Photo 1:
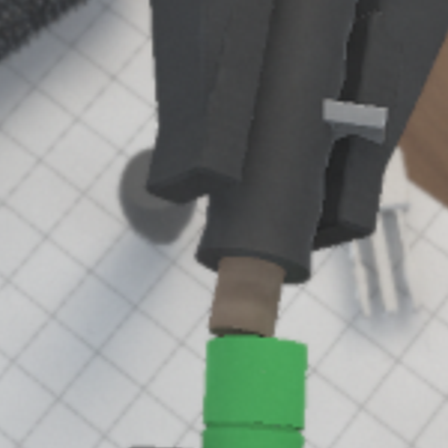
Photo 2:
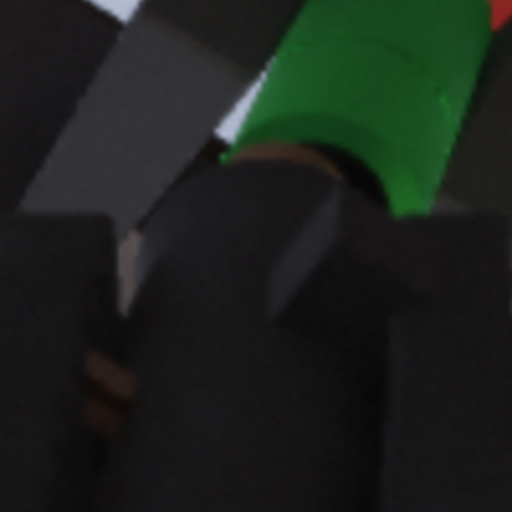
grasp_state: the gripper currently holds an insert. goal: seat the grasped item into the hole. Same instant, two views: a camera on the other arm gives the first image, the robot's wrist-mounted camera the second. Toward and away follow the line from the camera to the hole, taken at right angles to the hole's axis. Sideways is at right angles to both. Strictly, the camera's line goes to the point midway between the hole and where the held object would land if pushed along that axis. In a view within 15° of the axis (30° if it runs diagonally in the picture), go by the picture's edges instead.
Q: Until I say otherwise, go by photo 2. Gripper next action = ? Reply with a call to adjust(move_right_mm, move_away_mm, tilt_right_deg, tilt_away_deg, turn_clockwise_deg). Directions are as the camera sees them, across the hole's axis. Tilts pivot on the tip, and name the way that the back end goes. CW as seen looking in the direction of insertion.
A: adjust(1.9, -0.2, -8, 4, 0)
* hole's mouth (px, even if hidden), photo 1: (257, 344)
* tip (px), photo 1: (240, 336)
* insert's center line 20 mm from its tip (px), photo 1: (272, 156)
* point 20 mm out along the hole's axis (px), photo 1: (266, 156)
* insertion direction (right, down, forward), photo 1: [-0.05, 0.97, -0.23]
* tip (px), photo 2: (278, 201)
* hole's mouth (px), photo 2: (317, 207)
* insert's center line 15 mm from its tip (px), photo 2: (258, 359)
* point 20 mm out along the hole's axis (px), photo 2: (224, 425)
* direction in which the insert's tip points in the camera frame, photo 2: [0.00, -0.48, 0.88]
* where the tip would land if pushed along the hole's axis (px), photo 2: (281, 195)
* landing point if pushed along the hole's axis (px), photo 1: (239, 342)
